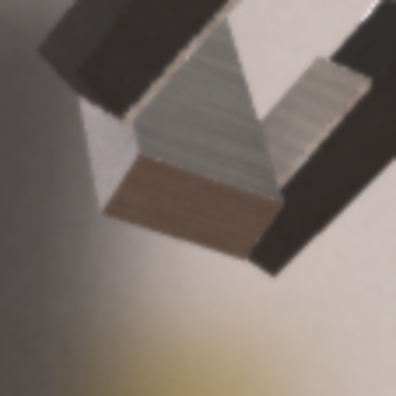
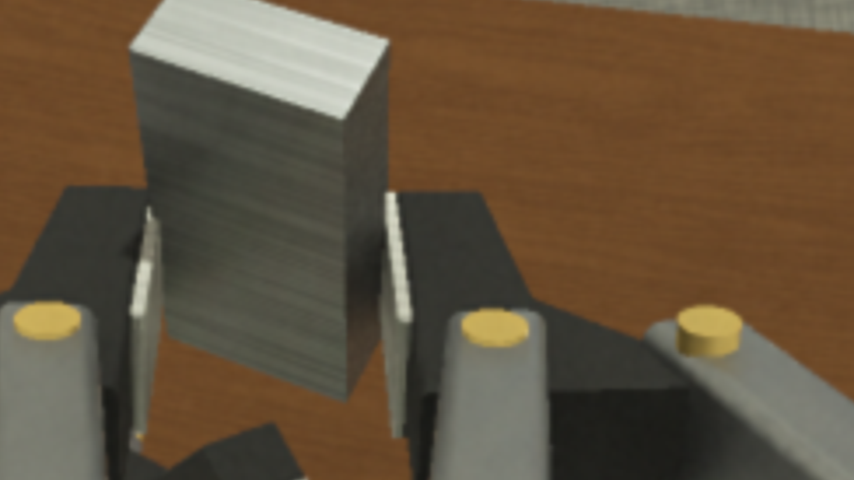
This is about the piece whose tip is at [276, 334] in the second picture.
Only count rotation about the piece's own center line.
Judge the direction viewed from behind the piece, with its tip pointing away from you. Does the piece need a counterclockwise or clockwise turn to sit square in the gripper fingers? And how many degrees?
Counterclockwise, 25°

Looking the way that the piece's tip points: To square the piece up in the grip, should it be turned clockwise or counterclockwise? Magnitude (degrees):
Counterclockwise, 25°

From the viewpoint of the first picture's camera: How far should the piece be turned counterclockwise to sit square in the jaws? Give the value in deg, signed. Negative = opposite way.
-25

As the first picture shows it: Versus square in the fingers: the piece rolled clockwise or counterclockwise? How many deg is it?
Counterclockwise, 25°
